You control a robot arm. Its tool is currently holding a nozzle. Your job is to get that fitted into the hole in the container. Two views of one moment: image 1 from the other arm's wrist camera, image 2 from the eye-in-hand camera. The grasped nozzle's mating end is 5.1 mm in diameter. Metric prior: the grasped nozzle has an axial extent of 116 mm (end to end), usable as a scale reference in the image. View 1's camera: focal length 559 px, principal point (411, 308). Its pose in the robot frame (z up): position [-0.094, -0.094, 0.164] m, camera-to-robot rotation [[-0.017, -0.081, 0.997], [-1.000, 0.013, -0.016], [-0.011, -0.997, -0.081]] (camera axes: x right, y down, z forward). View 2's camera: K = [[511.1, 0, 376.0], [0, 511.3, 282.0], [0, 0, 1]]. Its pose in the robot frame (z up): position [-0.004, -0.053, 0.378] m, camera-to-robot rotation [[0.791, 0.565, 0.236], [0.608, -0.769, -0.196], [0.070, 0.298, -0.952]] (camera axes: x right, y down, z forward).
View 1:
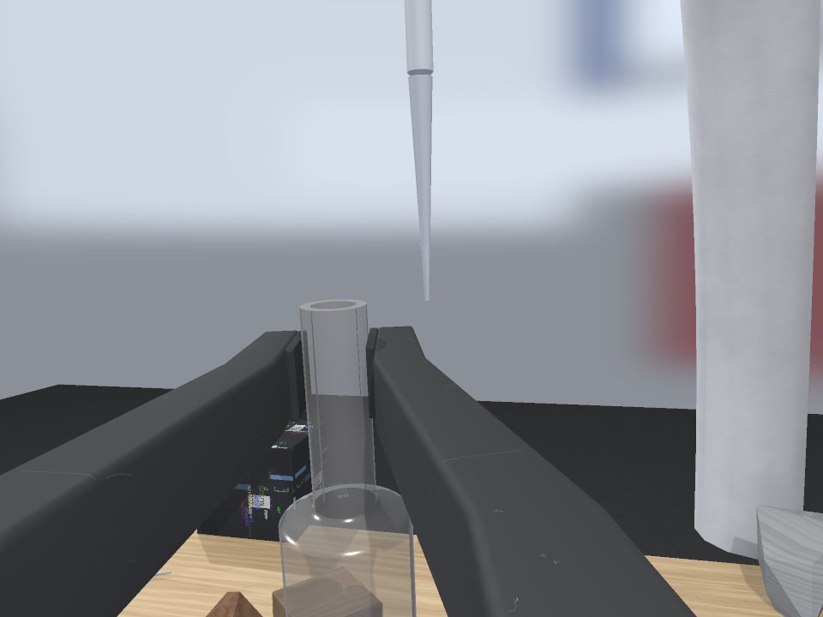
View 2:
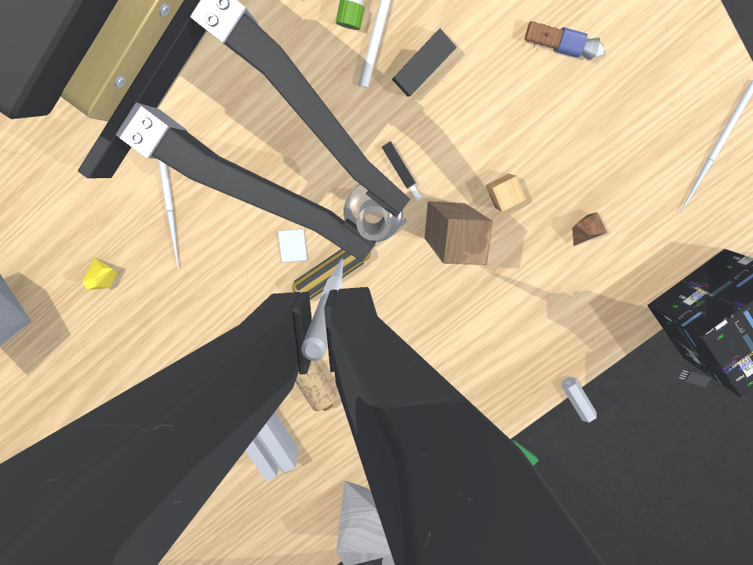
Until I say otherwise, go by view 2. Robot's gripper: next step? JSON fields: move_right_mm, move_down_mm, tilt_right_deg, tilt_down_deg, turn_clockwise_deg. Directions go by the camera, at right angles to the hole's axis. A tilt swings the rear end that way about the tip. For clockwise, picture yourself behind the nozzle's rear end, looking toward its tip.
{"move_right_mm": 14.2, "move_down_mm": -16.1, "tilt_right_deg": 0, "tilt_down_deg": 0, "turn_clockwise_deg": 0}
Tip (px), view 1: (427, 300)
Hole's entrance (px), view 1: (333, 304)
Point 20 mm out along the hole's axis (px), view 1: (327, 216)
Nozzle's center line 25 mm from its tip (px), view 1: (423, 187)
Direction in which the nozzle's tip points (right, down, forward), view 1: [0.04, 0.98, 0.18]
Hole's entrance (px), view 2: (373, 223)
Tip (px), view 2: (342, 259)
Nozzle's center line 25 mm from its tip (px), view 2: (338, 270)
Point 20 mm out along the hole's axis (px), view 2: (373, 228)
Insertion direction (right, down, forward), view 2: [-0.01, -0.22, 0.98]
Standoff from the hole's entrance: 0.4 mm
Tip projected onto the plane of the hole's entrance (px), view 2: (342, 259)
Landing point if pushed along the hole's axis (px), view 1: (427, 302)
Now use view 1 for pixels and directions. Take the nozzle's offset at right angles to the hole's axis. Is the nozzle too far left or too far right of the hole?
right
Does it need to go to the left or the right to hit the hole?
left
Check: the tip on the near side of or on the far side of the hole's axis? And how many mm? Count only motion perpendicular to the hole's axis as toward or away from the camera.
Near side, 2.4 mm
